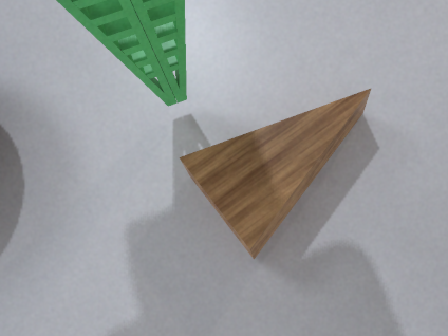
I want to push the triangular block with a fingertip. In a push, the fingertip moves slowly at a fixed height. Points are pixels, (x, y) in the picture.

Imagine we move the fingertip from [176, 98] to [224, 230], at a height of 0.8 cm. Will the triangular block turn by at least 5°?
Yes
